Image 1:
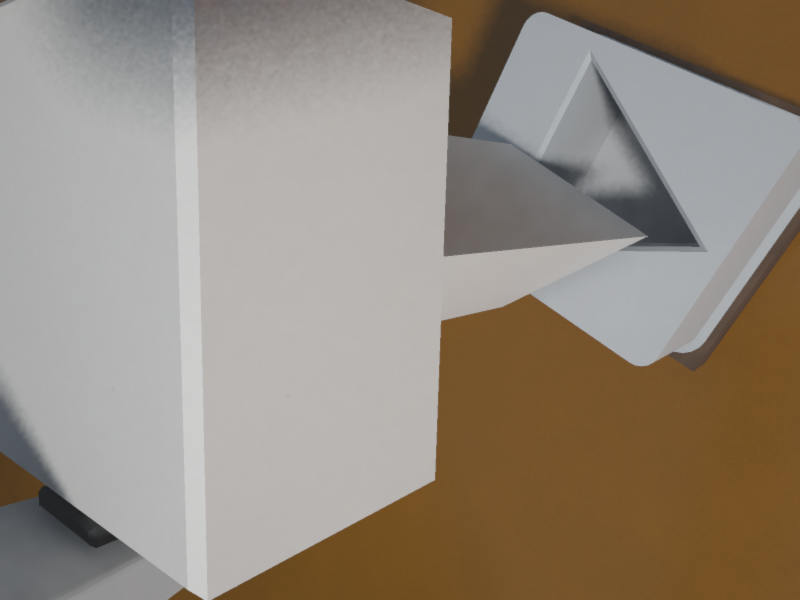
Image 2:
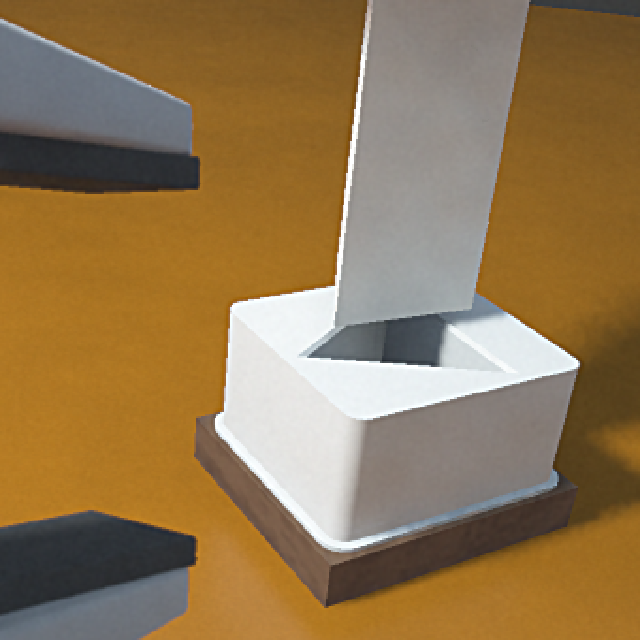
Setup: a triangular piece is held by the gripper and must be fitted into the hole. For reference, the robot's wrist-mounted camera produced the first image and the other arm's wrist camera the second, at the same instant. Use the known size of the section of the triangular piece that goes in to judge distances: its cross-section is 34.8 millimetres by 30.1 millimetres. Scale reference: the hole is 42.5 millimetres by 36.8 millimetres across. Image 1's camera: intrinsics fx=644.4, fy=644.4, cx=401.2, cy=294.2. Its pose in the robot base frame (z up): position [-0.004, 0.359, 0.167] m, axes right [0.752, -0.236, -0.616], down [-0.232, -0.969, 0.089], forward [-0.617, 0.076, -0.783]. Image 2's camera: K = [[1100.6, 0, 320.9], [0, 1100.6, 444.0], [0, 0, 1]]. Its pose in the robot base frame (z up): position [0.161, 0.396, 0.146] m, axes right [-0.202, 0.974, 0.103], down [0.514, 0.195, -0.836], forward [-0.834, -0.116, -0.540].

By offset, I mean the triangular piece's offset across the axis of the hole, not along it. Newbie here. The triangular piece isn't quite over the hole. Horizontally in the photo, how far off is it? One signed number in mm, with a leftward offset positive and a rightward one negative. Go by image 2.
+6 mm

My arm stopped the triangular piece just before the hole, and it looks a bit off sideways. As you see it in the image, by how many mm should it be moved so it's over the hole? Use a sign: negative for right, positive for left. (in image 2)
-6 mm

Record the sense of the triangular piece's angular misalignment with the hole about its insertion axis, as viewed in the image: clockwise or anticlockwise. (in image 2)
anticlockwise

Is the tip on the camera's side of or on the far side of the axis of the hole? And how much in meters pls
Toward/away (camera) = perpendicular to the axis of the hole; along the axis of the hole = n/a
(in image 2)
Far side, 0.010 m

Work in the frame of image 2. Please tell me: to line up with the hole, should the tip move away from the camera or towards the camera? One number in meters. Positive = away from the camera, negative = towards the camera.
-0.010

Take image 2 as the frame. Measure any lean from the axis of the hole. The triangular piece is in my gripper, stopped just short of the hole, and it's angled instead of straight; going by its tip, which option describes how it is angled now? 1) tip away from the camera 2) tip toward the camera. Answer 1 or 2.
2

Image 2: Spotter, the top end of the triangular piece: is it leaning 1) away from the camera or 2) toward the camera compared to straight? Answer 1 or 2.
1

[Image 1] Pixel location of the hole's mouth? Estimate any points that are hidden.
(587, 184)

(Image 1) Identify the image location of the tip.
(549, 229)

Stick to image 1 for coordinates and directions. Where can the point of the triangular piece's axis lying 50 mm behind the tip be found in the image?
(389, 239)

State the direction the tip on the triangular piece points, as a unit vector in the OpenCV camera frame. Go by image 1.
[0.64, -0.10, 0.76]

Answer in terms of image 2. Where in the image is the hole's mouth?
(402, 334)

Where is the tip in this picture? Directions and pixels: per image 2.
(380, 299)

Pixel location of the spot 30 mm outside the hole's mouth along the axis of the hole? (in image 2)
(424, 200)

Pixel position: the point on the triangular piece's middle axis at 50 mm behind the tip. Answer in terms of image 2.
(414, 63)

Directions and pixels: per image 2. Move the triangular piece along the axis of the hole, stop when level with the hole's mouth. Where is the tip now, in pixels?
(379, 311)

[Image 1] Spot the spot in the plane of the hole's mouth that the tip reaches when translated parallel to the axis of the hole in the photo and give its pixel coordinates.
(555, 229)

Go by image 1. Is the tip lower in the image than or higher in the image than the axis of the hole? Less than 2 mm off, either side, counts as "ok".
Lower

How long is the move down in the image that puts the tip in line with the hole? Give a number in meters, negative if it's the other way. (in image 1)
-0.009
